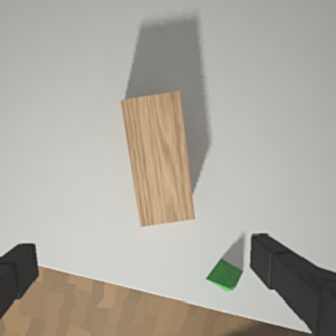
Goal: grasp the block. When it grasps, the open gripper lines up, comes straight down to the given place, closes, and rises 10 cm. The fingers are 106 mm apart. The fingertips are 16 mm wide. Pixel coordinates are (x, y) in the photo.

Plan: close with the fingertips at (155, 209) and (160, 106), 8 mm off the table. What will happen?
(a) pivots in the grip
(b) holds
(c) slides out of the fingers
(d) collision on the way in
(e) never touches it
d
